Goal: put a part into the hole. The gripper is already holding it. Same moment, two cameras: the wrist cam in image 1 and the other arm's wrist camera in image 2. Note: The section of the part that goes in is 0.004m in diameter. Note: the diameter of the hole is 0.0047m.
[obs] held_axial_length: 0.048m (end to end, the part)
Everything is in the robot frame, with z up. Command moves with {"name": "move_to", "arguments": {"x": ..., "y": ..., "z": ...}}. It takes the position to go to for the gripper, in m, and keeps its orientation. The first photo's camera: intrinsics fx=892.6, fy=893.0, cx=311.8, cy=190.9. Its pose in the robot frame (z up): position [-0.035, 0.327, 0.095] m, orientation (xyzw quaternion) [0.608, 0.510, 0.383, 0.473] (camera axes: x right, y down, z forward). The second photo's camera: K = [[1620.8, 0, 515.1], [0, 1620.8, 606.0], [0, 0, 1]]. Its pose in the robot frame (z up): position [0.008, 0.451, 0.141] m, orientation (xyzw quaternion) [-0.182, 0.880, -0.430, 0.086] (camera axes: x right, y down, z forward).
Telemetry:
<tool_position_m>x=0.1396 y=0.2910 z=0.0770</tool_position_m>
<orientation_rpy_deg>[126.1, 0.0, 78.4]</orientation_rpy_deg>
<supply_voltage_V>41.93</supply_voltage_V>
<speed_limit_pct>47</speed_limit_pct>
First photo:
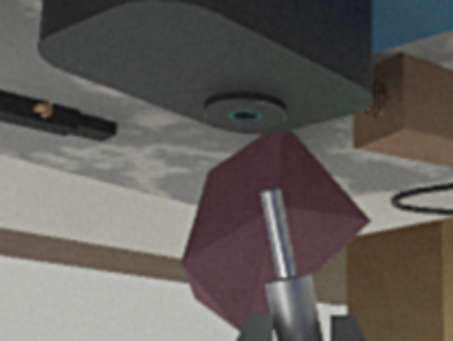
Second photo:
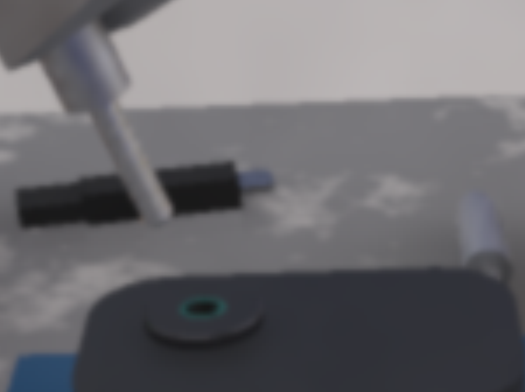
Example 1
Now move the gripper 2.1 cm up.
{"name": "move_to", "arguments": {"x": 0.1396, "y": 0.2910, "z": 0.0980}}
